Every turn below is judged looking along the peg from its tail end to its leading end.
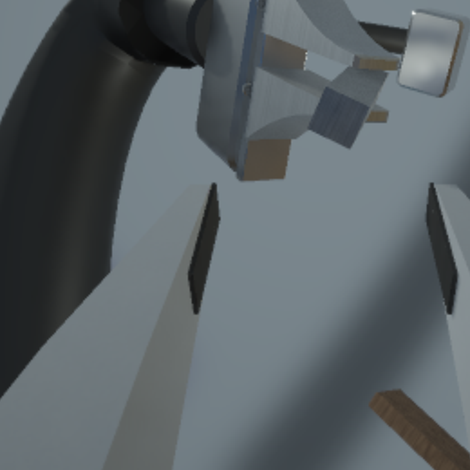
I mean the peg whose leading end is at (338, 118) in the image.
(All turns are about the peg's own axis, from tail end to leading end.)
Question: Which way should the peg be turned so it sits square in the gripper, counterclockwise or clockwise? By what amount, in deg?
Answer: 13° clockwise
